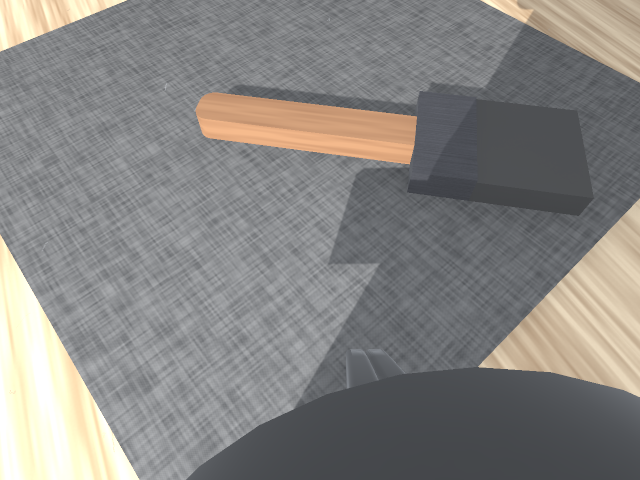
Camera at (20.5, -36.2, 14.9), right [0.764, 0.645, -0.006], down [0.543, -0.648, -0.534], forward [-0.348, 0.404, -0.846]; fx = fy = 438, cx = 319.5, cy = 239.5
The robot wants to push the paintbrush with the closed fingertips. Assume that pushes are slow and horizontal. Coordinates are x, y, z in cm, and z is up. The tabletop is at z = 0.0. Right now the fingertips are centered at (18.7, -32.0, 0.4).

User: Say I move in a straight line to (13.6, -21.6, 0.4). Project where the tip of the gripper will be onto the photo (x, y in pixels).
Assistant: (409, 122)

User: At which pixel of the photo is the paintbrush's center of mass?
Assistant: (421, 141)

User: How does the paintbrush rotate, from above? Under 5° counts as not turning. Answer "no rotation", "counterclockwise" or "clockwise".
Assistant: clockwise

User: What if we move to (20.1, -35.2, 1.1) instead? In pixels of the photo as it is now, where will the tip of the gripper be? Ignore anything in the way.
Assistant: (336, 470)

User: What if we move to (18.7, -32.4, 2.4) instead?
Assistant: (361, 351)

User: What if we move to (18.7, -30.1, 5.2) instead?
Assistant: (423, 250)
